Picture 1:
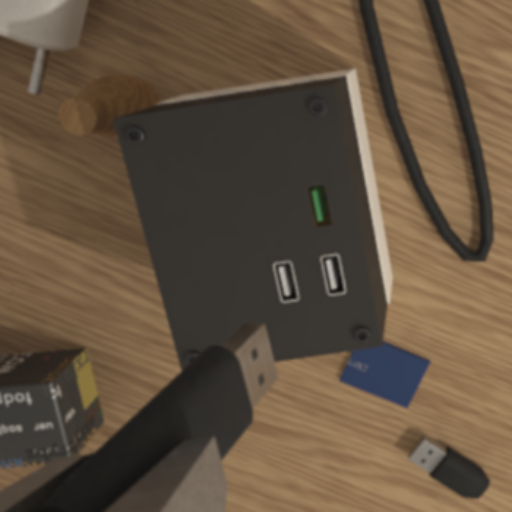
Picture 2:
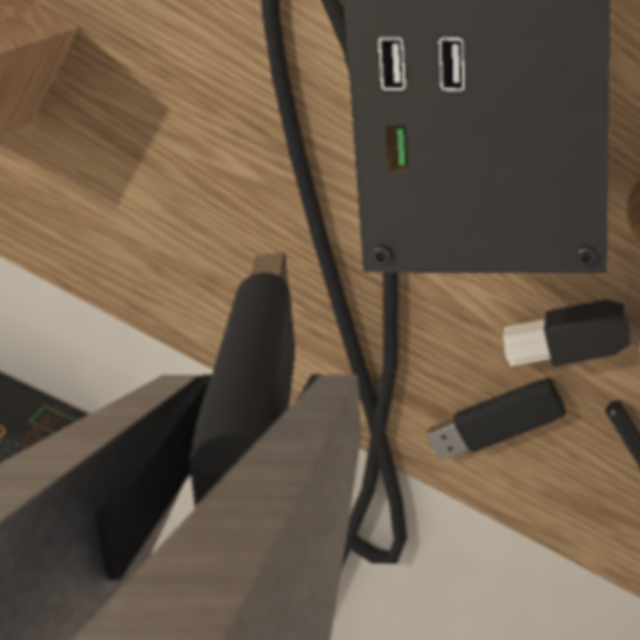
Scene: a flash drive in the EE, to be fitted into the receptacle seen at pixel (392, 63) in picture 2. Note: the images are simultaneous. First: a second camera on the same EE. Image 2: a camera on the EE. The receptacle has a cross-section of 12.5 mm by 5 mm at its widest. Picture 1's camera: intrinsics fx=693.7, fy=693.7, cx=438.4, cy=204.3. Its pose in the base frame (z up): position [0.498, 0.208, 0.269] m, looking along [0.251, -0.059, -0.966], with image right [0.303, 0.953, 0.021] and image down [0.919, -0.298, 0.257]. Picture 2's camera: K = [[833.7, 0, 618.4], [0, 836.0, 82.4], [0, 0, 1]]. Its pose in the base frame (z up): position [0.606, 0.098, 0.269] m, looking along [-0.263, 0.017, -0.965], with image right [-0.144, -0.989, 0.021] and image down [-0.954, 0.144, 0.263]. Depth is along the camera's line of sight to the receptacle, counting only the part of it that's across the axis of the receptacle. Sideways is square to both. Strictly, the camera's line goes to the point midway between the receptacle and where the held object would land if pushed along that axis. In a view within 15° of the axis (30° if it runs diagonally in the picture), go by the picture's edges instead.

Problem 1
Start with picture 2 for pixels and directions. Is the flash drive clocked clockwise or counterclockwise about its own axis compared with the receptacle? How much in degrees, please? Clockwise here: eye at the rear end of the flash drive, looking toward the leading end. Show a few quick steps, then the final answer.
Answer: Across its leading end, its midline runs from [258, 289] to [288, 286]
Matched to the receptacle, that would run from [258, 289] to [288, 286]
So it's rolled about 0°
Final answer: 0 degrees

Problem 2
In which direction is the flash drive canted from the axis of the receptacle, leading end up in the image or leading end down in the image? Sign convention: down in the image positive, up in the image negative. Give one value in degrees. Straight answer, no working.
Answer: 2

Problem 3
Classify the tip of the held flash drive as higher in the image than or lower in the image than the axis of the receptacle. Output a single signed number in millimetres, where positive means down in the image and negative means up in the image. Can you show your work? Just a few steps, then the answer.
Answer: Leading end at [273, 288], receptacle at [392, 63]
Gap along the axis ≈ 83.2 mm
Pushed straight in, it lands at [396, 125]
Its miss has a component of 61.6 px down in the image
Scale that way ≈ 3.81 px/mm
Offset = 61.6 / 3.81 = 16.2 mm
Final answer: 16.2

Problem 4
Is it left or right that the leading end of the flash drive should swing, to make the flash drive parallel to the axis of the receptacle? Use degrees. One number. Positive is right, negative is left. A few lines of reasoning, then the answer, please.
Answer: Leading end at [273, 288]
30 mm back along its center line: [252, 393]
If it were straight, that would be at [183, 408]
The difference has a component of 66.2 px right
At about 8.02 px/mm, that's 66.2 / 8.02 = 8.3 mm
Its rear end leans asin(8.3 / 30) = 16° that way, so its leading end points left
Final answer: 16
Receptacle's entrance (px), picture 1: [333, 274]
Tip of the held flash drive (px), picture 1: [261, 350]
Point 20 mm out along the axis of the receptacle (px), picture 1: [324, 299]
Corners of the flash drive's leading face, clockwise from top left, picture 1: [244, 323], [265, 322], [279, 378], [258, 378]
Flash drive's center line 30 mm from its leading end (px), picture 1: [167, 453]
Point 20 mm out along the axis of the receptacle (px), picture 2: [370, 85]
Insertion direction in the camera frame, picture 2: [-0.02, -0.26, 0.96]
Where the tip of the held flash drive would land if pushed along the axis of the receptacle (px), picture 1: [323, 226]
